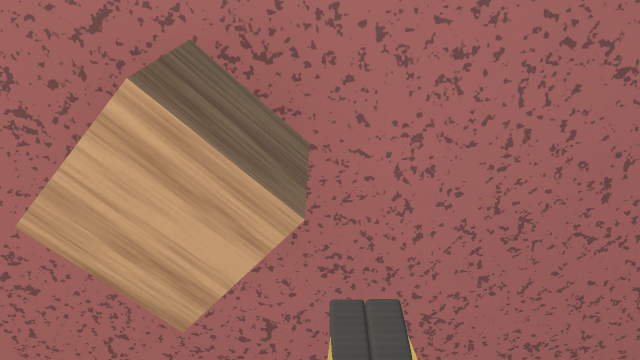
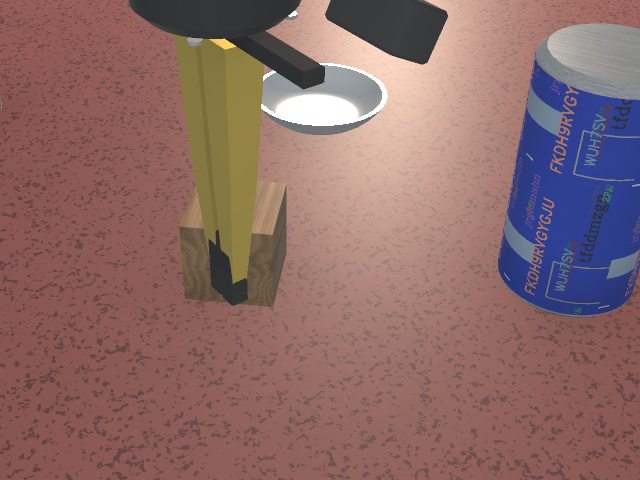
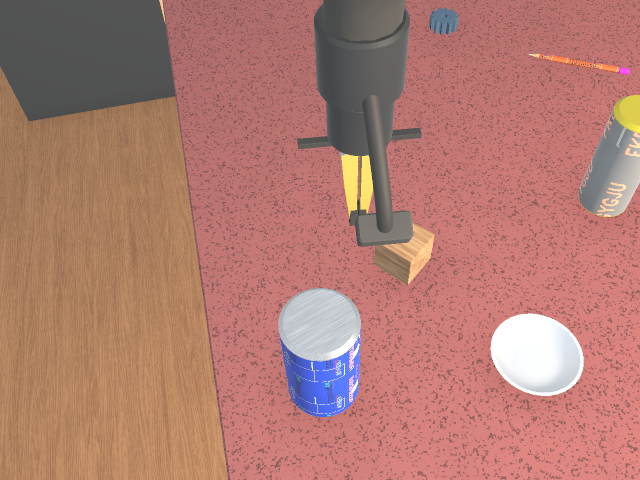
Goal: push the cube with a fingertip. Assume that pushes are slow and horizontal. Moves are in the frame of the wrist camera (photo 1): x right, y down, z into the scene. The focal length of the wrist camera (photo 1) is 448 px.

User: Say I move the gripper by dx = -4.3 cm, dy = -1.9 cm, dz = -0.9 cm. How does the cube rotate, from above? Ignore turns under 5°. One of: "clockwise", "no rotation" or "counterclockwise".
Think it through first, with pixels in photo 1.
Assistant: The push goes from (364, 310) to (183, 240).
In photo 1, it goes mostly left.
The center of mass is at (186, 178). Projected to the push's height, it's at (171, 203).
The push's line passes below the center of mass.
Pushing left, below the center of mass, turns it clockwise.
Answer: clockwise
